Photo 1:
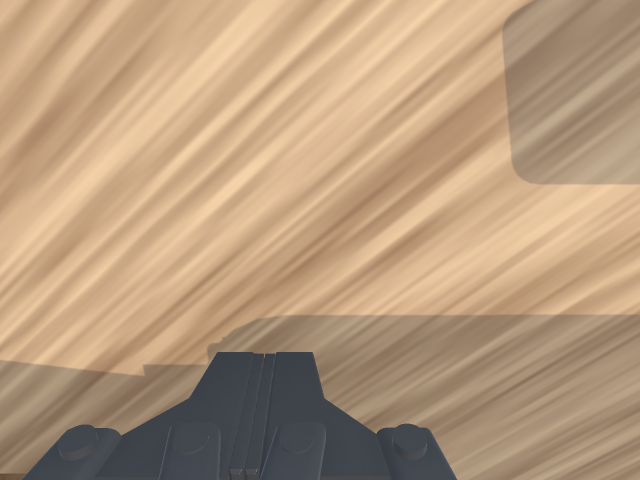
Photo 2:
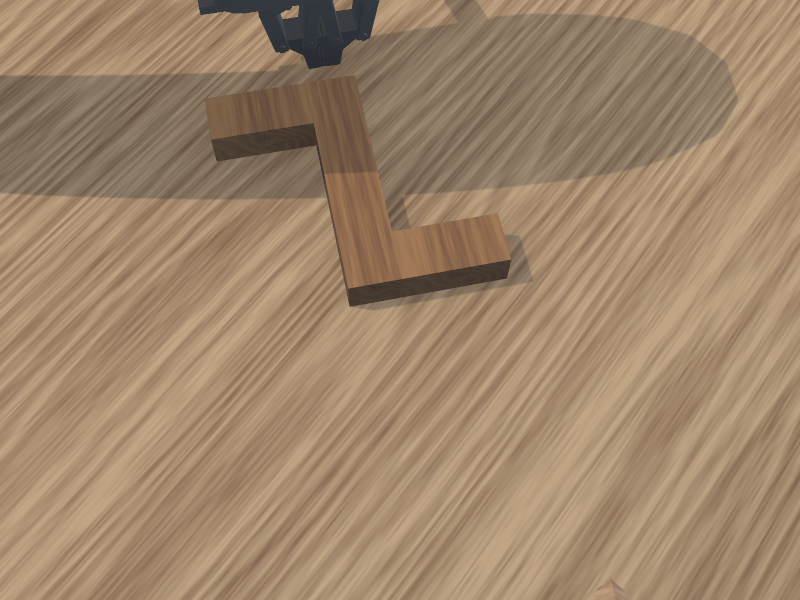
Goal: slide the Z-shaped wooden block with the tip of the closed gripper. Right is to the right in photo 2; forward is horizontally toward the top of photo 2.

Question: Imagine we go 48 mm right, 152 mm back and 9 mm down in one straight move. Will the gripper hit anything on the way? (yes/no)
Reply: yes
